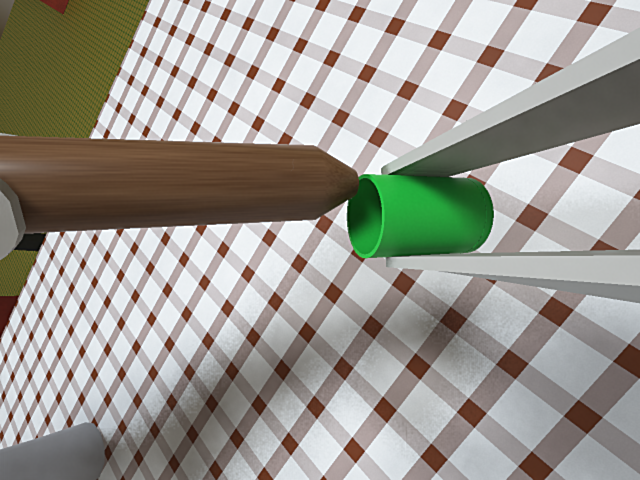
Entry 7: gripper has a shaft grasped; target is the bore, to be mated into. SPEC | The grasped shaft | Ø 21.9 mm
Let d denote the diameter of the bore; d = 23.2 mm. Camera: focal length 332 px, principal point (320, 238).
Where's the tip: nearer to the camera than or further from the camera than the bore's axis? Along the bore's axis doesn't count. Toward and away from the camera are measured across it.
further
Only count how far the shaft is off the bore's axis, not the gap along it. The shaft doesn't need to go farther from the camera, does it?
No, it doesn't.
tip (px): (352, 183)
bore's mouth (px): (363, 216)
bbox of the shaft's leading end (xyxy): [347, 169, 358, 196]
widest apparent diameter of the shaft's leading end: 28 px
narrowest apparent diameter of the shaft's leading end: 11 px
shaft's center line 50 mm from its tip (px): (177, 184)
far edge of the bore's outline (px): (348, 214)
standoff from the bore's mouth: 2 mm
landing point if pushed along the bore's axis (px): (359, 183)
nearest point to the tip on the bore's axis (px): (356, 216)
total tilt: 2 deg
